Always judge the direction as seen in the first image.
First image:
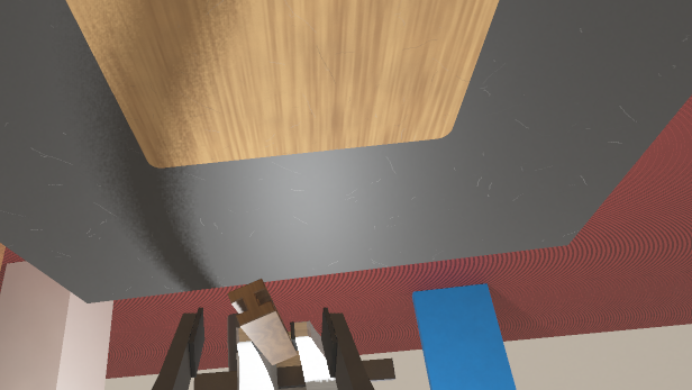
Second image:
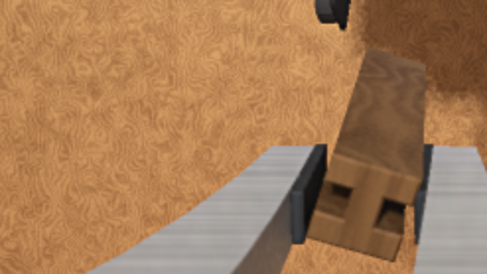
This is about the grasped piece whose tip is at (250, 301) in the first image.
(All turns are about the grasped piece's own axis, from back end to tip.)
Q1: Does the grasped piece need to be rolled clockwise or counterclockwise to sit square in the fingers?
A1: clockwise

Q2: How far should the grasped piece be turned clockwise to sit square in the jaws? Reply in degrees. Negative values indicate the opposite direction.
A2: +18
